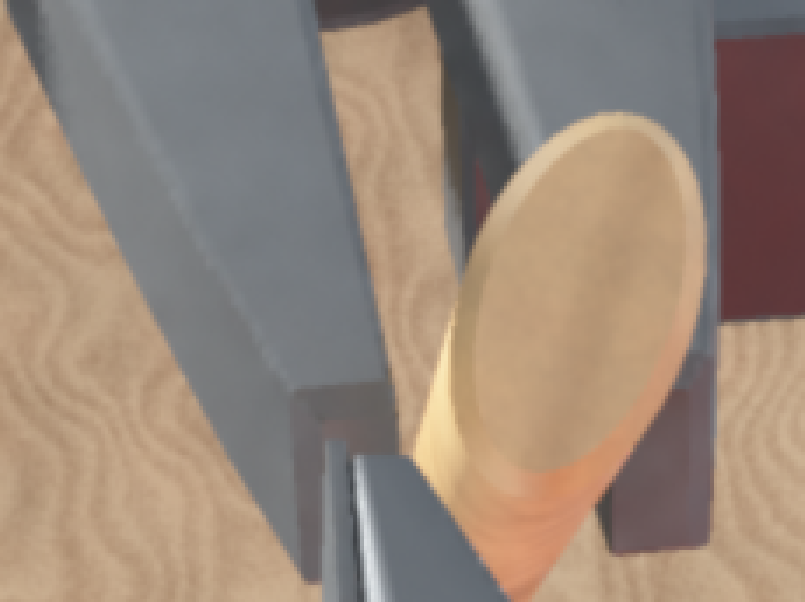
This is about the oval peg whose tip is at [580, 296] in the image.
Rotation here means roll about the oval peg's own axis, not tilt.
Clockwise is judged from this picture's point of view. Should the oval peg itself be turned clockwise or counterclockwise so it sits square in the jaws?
Counterclockwise
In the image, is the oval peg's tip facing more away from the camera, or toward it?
Toward
